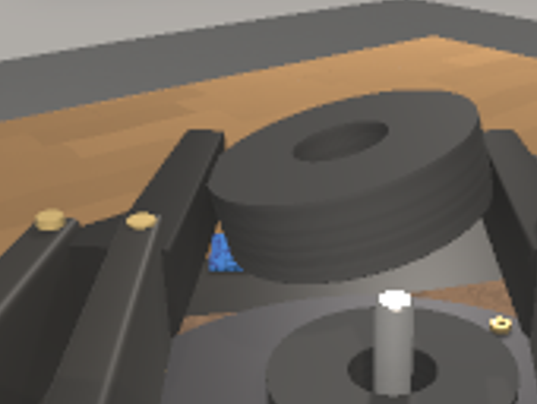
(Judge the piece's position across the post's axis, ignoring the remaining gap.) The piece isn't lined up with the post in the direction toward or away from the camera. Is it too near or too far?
Too far
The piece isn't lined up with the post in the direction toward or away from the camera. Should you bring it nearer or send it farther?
Nearer
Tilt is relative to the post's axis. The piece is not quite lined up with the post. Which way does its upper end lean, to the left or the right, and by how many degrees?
To the left, 14°
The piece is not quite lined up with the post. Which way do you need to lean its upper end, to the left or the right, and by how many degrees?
To the right, 14°
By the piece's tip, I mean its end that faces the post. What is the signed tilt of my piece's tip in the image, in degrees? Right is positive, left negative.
14°
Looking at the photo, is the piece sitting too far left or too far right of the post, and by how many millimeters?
Too far left, 7 mm
